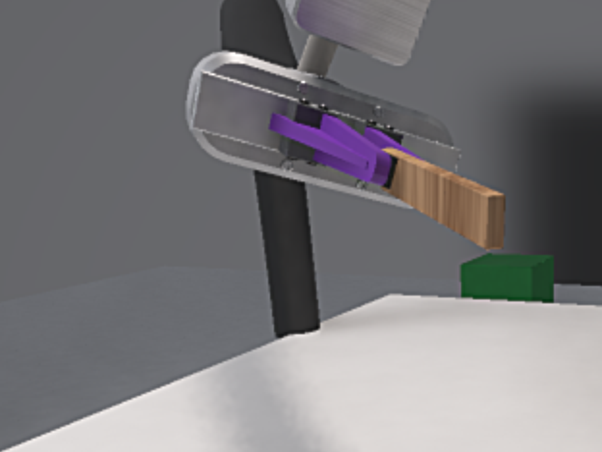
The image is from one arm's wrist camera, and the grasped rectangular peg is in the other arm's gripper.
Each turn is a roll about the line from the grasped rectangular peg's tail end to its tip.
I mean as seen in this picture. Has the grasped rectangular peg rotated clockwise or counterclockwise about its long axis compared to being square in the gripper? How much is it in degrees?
Counterclockwise, 16°
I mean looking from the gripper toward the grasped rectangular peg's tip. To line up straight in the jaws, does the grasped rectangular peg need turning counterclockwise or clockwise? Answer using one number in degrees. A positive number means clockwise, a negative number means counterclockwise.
-16
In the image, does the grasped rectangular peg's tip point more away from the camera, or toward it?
Toward
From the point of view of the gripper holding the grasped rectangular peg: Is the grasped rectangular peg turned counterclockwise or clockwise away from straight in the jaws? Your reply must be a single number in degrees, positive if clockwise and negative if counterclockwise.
16
